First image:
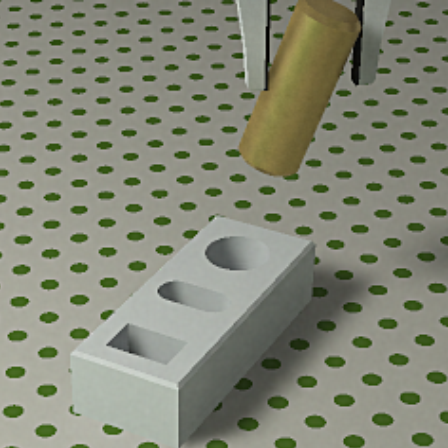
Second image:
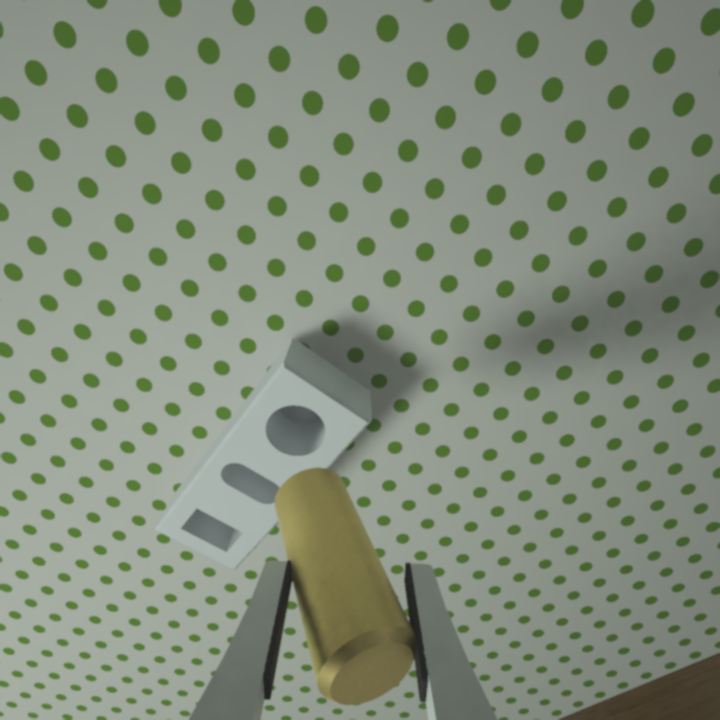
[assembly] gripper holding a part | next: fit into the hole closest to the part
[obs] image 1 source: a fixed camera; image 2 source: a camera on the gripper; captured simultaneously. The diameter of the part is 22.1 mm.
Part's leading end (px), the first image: (266, 162)
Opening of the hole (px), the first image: (237, 253)
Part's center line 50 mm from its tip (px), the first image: (324, 25)
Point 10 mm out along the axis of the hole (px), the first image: (238, 228)
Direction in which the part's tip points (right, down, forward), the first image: [-0.31, 0.72, 0.61]
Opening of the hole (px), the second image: (295, 431)
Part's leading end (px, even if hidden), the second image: (308, 492)
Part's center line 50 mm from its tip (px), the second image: (363, 647)
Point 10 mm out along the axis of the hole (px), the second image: (292, 446)
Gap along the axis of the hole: 35 mm
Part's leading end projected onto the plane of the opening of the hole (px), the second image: (318, 431)
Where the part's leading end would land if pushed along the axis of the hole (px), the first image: (261, 250)
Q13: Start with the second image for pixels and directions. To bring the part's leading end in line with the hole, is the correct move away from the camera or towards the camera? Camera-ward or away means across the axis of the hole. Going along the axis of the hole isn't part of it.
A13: Away
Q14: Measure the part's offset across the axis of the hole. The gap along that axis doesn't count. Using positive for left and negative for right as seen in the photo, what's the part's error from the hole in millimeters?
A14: -9 mm
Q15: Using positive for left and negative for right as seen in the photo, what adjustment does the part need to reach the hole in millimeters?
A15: +9 mm
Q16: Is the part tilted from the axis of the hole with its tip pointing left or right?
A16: Left
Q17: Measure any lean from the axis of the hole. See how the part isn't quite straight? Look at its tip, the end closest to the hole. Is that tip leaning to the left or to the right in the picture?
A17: Left
